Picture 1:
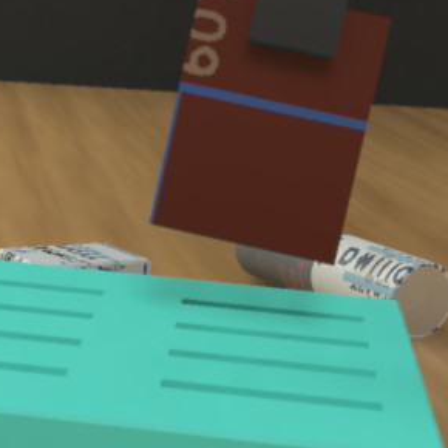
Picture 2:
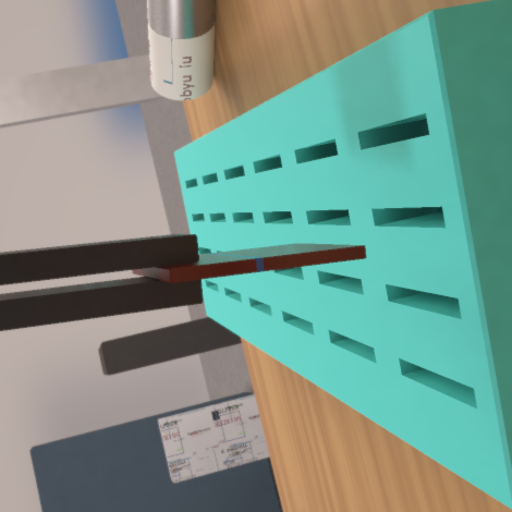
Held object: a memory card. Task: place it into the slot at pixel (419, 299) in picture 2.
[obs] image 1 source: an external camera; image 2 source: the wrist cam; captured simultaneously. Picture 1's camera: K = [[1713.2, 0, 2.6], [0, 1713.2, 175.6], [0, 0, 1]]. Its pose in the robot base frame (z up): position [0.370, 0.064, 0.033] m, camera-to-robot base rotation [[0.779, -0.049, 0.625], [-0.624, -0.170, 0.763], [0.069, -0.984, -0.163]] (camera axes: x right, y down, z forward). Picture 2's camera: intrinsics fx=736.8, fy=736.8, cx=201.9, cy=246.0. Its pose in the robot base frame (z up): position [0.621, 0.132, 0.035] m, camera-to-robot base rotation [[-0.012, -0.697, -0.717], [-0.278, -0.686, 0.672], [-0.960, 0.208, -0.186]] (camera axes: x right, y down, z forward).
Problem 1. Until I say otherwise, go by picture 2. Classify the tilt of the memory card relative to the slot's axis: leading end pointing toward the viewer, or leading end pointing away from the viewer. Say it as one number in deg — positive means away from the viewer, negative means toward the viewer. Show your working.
If it were straight, the memory card would be seen about 70° from end-on
It's seen about 62° from end-on
Its back end leans 70 - 62 = 8° toward the viewer, so its leading end points away from the viewer
Final answer: 8
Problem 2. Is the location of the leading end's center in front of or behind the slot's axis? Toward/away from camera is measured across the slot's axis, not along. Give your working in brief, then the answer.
Picture 2: leading end at (329,250), slot at (419,299)
Picture 1: leading end at (240,244), slot at (271,363)
Let g be the gap along the axis, d the offset away from picture 2's camera, and s the offset downward in picture 2
s ≈ -11.7 mm
In picture 2 it looks 12.1 mm out along the axis: 0.9 g + 0.43 d + 0.02 s = 12.1
In picture 1 it looks -5.3 mm across the axis (right is positive): -0.98 d + 0.19 s = -5.3
Solving: g = 12.2 mm, d = 3.1 mm
Final answer: behind
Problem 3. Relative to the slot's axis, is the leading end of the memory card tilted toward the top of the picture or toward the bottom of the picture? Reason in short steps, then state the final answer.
Leading end at (329,250)
30 mm back along its center line: (161,270)
If it were straight, that would be at (159,288)
The difference has a component of 15.5 px toward the top of the picture
At about 6.2 px/mm, that's 15.5 / 6.2 = 2.5 mm
Its back end leans asin(2.5 / 30) = 5° that way, so its leading end points toward the bottom of the picture
Final answer: down
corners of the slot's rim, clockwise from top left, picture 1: (169,348), (375,370), (377,378), (168,355)
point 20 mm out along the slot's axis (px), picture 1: (287,202)
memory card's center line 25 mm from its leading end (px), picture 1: (284,52)
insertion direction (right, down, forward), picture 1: [-0.07, 0.98, 0.16]
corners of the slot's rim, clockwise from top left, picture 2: (385,283), (458,298), (461,319), (388,301)
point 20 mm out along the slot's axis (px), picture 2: (309,326)
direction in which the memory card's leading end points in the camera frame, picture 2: [0.94, -0.11, 0.32]
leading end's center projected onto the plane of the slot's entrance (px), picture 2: (394,235)
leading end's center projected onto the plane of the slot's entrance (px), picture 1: (232,337)
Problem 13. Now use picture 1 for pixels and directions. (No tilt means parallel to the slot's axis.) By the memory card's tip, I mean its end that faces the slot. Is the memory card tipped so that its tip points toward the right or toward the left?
Its tip points toward the left.
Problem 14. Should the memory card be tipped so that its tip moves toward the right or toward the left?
Its tip should move toward the right.
